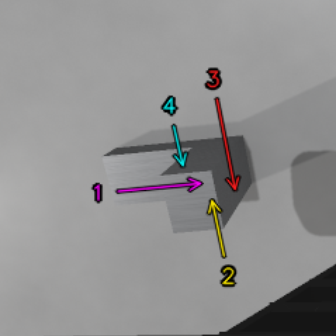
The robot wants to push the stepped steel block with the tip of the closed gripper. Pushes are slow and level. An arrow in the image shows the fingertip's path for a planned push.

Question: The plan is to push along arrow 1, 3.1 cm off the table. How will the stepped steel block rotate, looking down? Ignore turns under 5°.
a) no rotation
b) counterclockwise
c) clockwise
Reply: a
